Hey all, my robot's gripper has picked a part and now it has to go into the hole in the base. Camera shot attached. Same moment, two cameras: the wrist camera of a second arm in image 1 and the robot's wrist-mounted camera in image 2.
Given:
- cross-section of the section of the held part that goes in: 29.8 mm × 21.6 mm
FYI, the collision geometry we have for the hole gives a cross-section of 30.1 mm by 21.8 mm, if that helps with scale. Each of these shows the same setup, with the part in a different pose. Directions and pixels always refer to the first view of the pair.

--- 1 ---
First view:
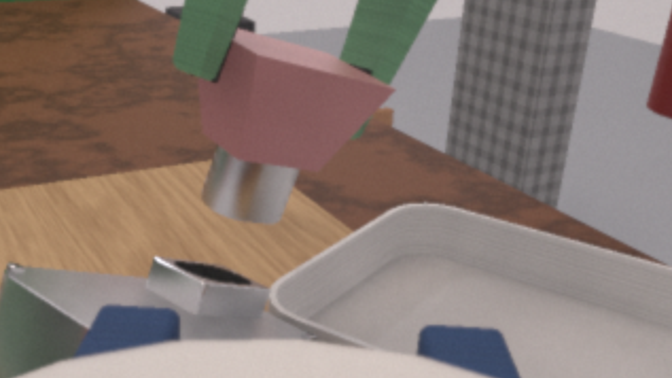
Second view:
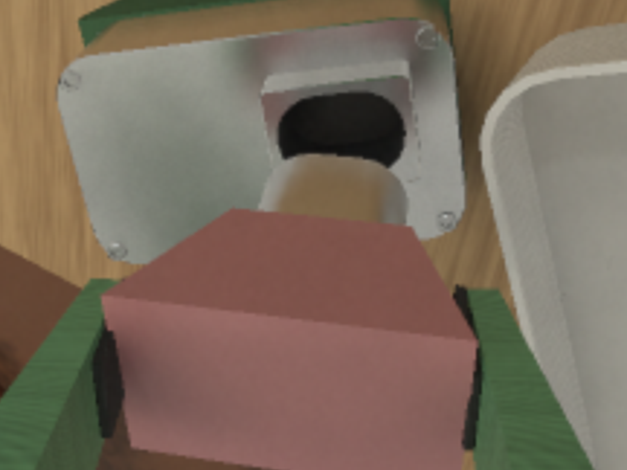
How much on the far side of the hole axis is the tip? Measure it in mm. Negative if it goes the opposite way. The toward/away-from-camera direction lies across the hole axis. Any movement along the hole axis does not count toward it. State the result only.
-1.9
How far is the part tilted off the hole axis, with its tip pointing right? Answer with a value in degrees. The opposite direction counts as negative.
-2
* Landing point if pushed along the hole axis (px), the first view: (219, 275)
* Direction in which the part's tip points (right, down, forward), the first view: [-0.33, 0.88, 0.35]

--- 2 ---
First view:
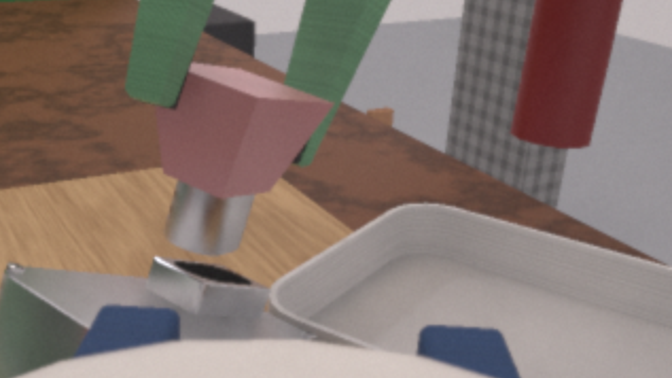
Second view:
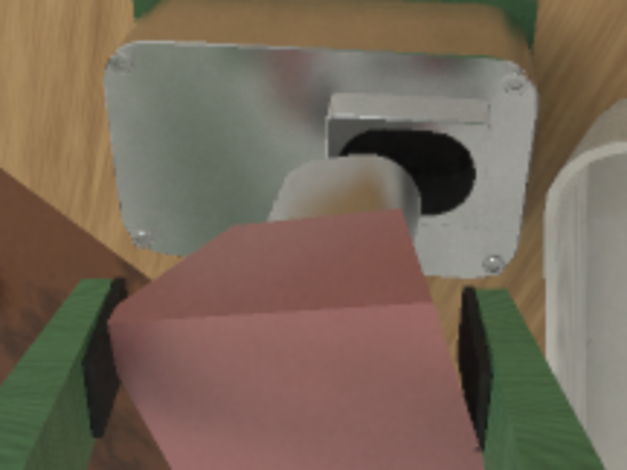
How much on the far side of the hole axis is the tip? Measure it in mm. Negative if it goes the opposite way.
-8.3
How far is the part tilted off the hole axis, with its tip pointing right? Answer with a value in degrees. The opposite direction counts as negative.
+1
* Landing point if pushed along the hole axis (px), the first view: (191, 271)
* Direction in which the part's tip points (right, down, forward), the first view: [-0.29, 0.91, 0.28]

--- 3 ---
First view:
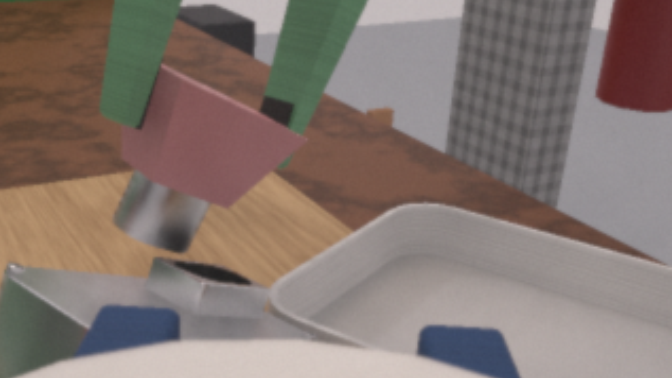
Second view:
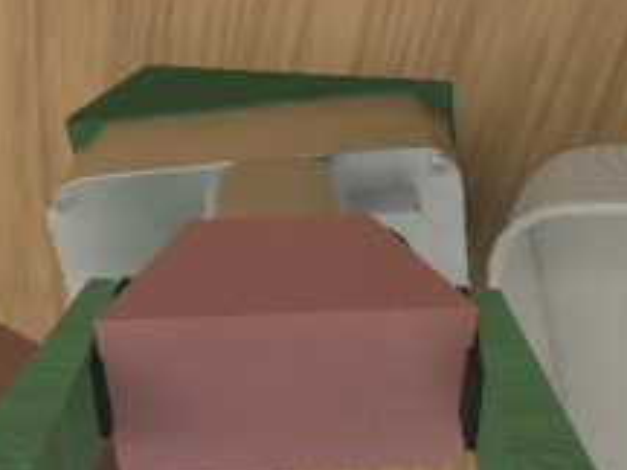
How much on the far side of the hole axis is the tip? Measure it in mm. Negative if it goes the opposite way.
+6.5
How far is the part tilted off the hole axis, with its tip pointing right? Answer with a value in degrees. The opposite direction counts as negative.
-9
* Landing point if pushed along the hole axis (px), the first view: (145, 248)
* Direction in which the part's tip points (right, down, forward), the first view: [-0.45, 0.87, 0.17]

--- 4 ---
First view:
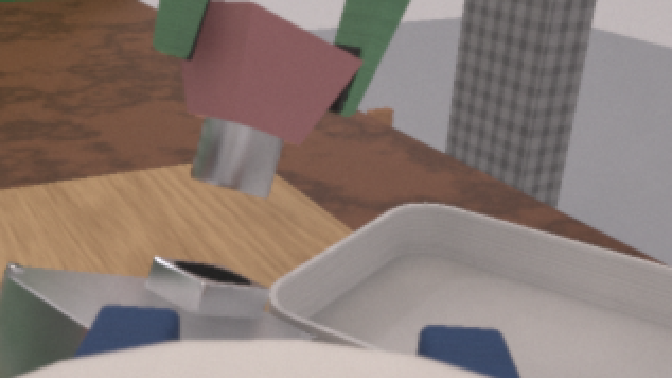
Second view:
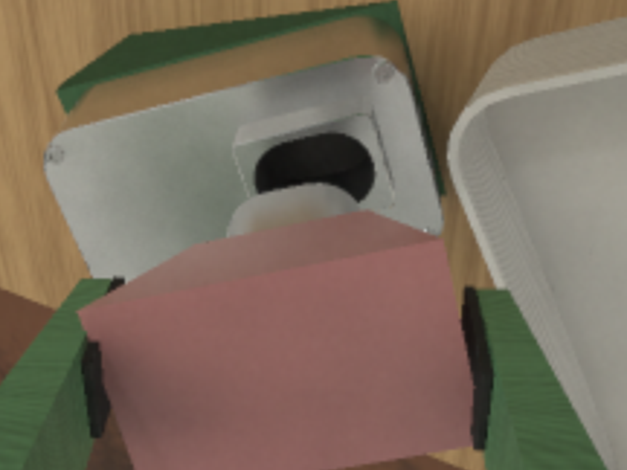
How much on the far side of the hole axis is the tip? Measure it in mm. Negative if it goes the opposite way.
+0.4
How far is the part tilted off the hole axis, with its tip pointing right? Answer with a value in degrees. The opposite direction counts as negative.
+3
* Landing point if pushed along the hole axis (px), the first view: (203, 269)
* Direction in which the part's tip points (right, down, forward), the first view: [-0.26, 0.96, 0.06]

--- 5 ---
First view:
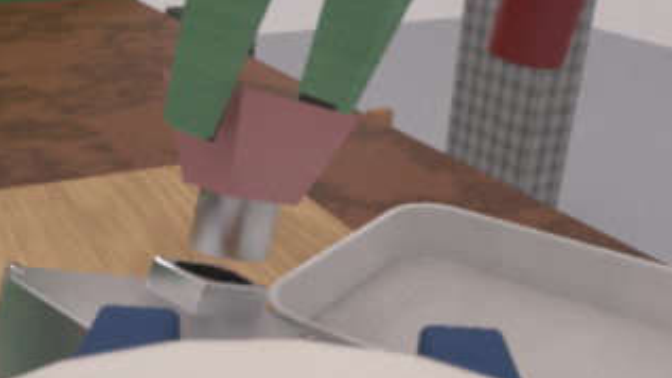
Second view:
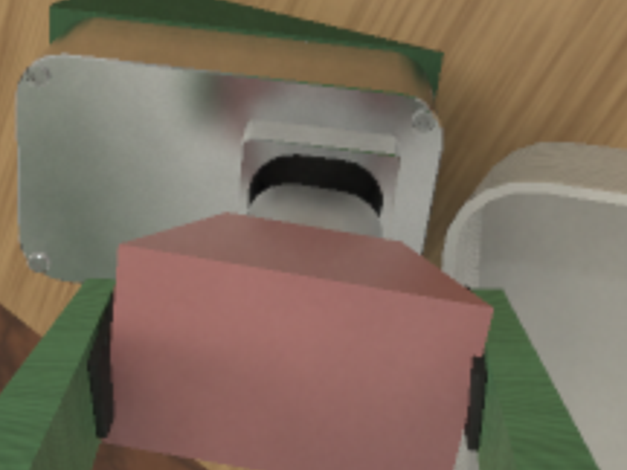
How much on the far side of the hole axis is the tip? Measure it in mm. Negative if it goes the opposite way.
-1.8
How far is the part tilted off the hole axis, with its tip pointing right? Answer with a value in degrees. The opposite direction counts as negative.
+4
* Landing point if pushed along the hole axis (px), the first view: (219, 276)
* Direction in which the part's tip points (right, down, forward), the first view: [-0.23, 0.96, 0.16]
